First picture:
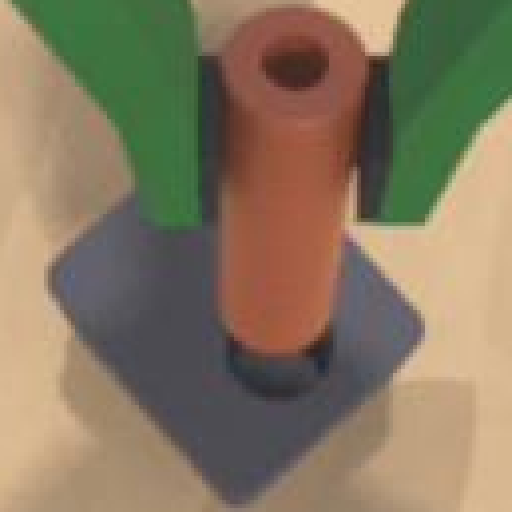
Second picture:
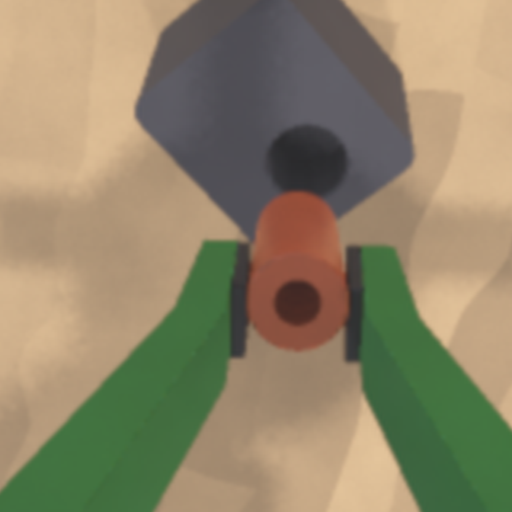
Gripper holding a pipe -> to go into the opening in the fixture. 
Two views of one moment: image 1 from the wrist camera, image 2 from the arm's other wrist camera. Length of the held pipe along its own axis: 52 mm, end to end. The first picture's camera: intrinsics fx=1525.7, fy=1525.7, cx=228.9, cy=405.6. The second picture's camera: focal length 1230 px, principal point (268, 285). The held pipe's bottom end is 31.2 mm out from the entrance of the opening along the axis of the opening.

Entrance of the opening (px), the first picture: (278, 344)
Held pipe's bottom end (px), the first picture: (275, 302)
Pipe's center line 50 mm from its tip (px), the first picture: (294, 74)
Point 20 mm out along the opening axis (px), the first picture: (283, 322)
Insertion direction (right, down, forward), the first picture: [0.00, 0.11, 0.99]
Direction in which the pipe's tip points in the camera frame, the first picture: [-0.01, 0.39, 0.92]
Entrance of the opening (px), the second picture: (306, 163)
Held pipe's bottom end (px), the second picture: (297, 231)
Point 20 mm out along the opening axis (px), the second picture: (305, 207)
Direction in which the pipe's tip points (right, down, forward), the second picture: [0.02, -0.24, 0.97]
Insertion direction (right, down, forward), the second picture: [0.04, -0.51, 0.86]
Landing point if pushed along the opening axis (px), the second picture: (300, 160)
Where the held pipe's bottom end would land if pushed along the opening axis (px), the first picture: (269, 339)
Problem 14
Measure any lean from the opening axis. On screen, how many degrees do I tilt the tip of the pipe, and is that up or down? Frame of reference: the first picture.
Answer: 16.8°, up
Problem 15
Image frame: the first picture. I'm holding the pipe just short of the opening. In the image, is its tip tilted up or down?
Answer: Down
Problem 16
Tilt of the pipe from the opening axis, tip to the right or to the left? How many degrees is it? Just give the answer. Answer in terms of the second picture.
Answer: Left, 0.6°
